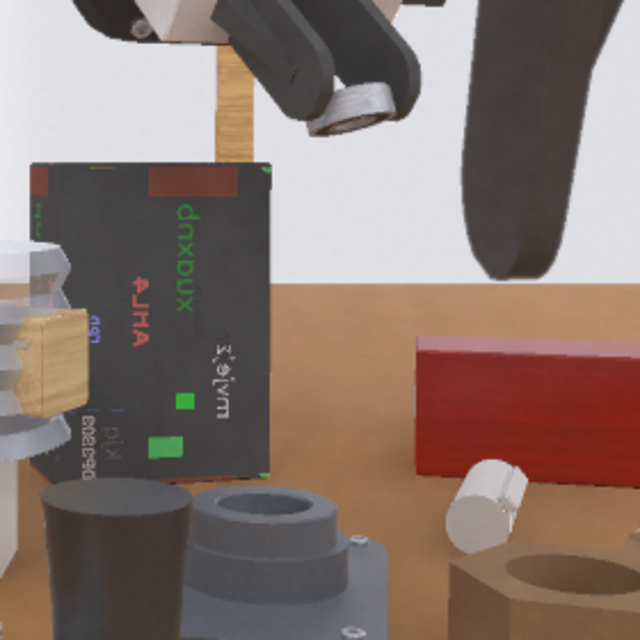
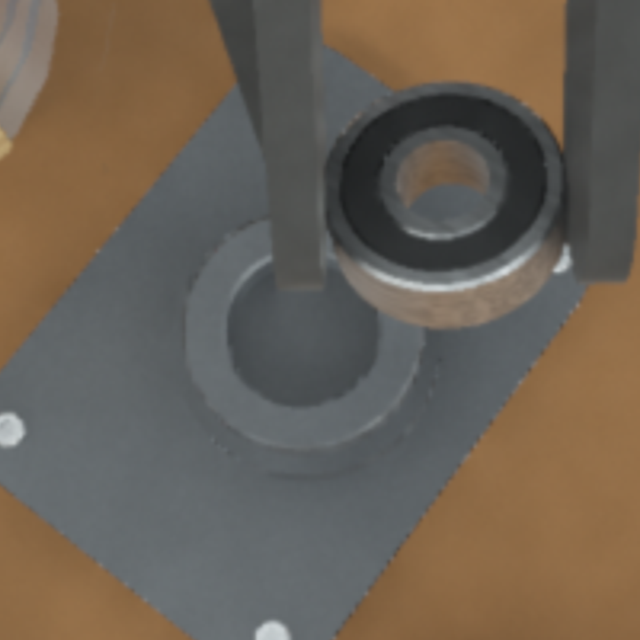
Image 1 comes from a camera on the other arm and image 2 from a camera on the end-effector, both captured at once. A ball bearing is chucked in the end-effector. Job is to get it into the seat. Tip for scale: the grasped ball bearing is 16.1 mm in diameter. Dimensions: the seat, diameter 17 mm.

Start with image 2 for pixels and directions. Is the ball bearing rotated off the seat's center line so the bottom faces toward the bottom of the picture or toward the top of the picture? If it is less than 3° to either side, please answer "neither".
down
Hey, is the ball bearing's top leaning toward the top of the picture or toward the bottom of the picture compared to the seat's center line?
up
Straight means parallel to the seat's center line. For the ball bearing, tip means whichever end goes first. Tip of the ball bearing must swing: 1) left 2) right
1
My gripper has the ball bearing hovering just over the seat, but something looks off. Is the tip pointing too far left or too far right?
Too far right.
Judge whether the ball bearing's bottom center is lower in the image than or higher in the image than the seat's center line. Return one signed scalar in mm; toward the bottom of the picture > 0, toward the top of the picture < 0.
+7.0
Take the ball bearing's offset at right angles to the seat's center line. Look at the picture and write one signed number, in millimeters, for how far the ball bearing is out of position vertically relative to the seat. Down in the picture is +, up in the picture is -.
+7.0 mm
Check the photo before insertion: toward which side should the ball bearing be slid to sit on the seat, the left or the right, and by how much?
The left, 14.0 mm
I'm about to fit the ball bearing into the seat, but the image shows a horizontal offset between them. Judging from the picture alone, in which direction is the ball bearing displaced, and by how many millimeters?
Right, 14.0 mm.
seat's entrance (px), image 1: (263, 502)
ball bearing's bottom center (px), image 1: (352, 124)
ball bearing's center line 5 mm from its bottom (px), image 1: (345, 98)
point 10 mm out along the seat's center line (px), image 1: (263, 448)
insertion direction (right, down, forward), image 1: [0.00, 1.00, 0.04]
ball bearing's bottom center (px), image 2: (449, 221)
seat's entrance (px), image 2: (302, 326)
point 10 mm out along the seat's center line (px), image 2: (297, 307)
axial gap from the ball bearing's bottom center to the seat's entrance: 69.8 mm
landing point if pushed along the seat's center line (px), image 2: (430, 389)
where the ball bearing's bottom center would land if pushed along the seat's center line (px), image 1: (349, 503)
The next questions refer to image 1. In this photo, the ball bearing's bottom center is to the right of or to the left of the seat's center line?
right
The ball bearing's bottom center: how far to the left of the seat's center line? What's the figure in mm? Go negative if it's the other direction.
-15.5
